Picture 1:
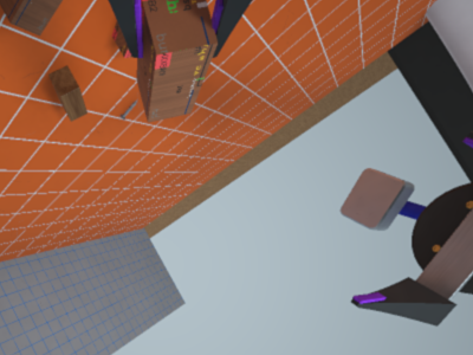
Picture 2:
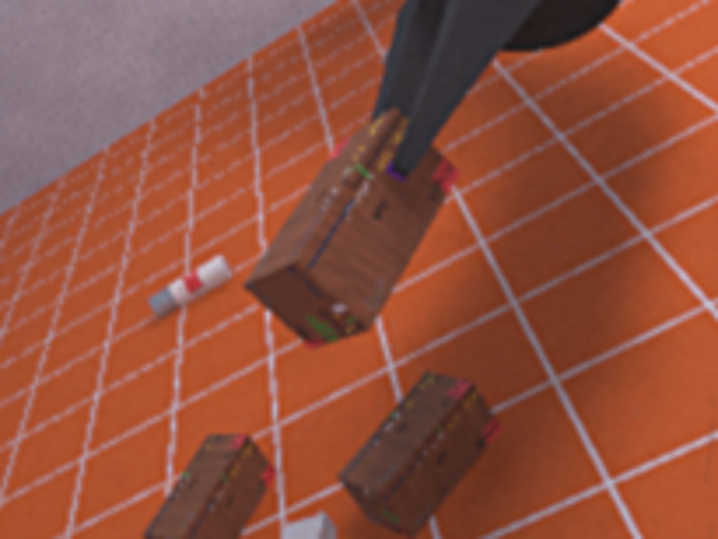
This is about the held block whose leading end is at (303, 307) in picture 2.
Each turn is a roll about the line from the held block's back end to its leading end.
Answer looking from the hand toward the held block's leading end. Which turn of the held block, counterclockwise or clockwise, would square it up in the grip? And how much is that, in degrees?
15 degrees clockwise
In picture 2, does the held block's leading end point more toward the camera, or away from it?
toward
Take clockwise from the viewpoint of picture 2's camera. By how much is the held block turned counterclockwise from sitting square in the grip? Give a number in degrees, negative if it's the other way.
-15
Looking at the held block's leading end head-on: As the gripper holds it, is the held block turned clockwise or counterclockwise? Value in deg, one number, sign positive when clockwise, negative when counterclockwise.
15
